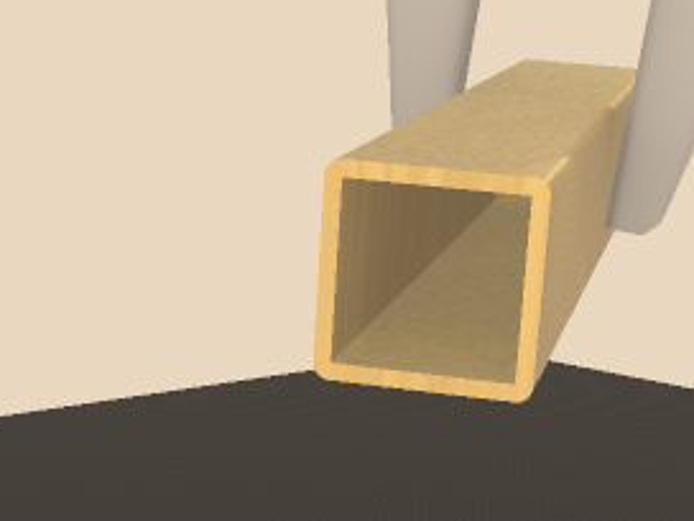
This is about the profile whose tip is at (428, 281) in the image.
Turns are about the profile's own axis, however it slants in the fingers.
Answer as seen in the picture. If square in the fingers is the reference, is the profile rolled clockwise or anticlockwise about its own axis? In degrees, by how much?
6 degrees anticlockwise
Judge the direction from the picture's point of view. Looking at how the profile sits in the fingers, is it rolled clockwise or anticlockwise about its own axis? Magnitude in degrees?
6 degrees anticlockwise
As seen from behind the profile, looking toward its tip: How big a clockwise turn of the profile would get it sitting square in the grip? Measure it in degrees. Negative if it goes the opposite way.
-6
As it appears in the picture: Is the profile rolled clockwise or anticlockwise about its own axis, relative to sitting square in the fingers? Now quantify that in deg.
6 degrees anticlockwise
